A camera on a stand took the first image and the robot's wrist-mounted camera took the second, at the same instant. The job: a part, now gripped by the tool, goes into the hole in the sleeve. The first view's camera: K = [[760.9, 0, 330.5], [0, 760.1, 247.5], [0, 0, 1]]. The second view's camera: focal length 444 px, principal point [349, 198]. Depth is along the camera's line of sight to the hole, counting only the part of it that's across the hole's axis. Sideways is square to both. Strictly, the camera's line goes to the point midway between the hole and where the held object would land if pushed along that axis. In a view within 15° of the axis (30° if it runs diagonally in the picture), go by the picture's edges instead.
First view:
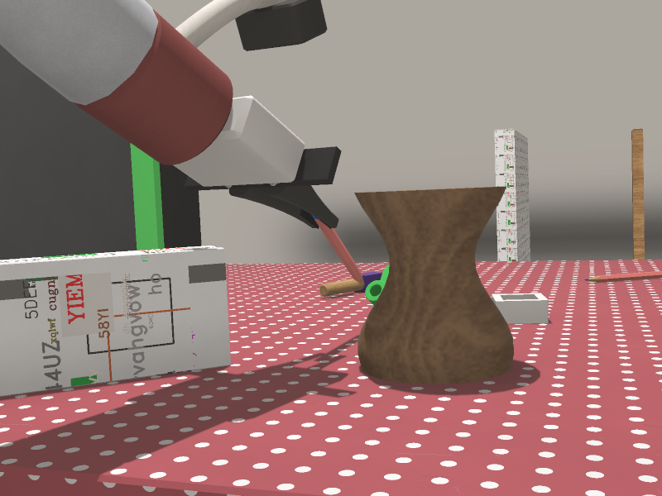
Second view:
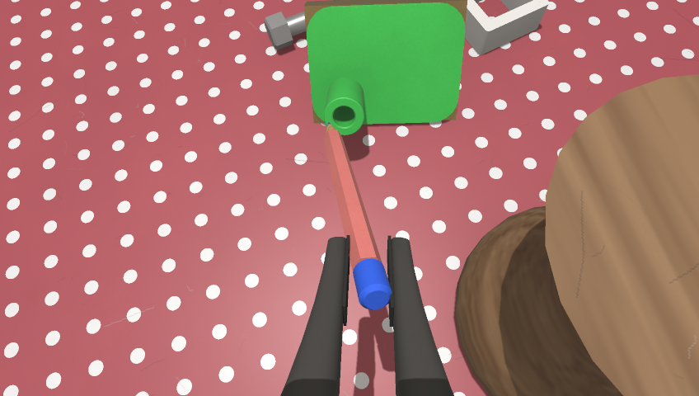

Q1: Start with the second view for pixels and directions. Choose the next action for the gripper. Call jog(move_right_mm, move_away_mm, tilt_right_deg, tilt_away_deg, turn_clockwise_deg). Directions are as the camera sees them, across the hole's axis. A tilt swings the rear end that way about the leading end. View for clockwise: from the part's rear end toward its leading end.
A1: jog(6.1, -1.2, -9, 4, 0)

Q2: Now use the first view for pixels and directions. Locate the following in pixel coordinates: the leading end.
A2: [364, 287]

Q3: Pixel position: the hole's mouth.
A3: [375, 290]

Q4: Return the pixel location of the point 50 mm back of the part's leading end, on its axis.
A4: [342, 252]

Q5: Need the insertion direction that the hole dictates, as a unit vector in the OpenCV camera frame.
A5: [0.49, 0.50, 0.72]

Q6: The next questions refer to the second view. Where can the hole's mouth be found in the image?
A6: [343, 117]

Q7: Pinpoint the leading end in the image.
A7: [328, 123]

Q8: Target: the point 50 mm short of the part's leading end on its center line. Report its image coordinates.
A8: [343, 178]

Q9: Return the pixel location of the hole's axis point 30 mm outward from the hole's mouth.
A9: [341, 148]

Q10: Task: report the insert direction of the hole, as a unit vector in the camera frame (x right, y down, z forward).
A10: [0.02, -0.54, 0.84]

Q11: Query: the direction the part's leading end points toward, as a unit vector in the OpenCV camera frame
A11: [-0.14, -0.50, 0.85]

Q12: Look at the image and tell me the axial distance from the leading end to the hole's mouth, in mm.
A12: 5 mm

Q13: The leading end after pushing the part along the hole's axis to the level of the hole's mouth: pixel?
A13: [329, 118]

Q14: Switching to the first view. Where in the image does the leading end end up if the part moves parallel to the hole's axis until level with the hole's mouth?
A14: [368, 290]

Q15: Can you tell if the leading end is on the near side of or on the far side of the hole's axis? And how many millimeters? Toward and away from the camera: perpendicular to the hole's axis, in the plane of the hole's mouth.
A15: far side, 5 mm

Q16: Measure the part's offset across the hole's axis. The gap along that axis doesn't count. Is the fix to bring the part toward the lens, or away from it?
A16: Toward the lens, 5 mm.
